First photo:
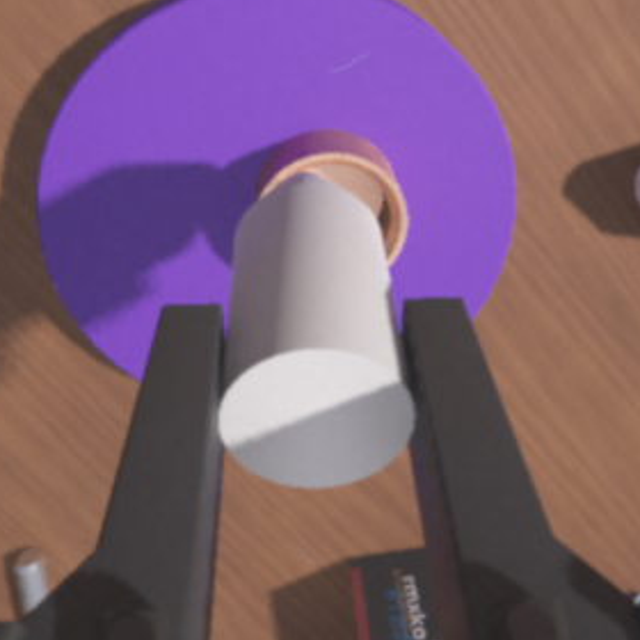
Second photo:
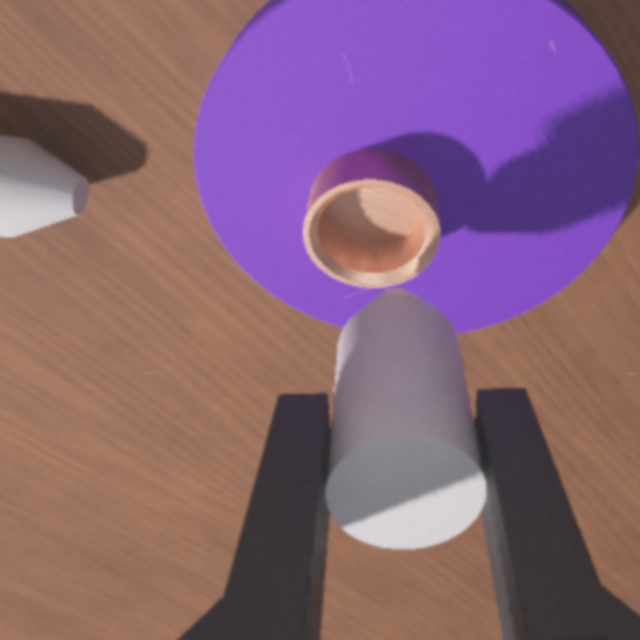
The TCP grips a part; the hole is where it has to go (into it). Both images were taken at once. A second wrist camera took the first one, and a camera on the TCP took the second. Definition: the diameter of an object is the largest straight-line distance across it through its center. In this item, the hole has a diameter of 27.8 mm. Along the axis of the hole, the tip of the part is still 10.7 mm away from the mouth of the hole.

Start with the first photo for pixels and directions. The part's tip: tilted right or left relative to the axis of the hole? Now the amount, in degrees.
3 deg right
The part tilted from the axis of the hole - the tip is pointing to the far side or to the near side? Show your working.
If it were straight, the part would be seen about 26° from end-on
It's seen about 35° from end-on
Its rear end leans 35 - 26 = 9° to the far side, so its tip points to the near side
Answer: near side
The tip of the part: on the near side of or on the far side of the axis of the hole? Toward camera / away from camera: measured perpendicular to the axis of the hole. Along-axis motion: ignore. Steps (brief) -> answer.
The first photo: tip at (305, 193), hole at (331, 225)
The second photo: tip at (396, 305), hole at (371, 237)
Let g be the gap along the axis, d the offset away from the first photo's camera, and s the offset to the right in the first photo
s ≈ -4.3 mm
In the first photo it looks -7.3 mm out along the axis: 0.48 g + 0.88 d + 0.02 s = -7.3
In the second photo it looks 16.7 mm out along the axis: 0.63 g - 0.76 d + 0.17 s = 16.7
Solving: g = 10.7 mm, d = -14.0 mm
Answer: near side
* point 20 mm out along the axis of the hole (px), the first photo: (340, 274)
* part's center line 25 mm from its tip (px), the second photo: (400, 375)
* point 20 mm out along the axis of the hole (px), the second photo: (368, 292)
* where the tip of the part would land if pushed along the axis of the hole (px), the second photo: (396, 276)
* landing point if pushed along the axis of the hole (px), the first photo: (302, 171)
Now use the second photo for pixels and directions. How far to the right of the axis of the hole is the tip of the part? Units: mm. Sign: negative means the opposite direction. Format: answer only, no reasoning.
+6.7
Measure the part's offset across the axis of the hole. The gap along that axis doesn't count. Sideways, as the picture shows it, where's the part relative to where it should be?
Too far right
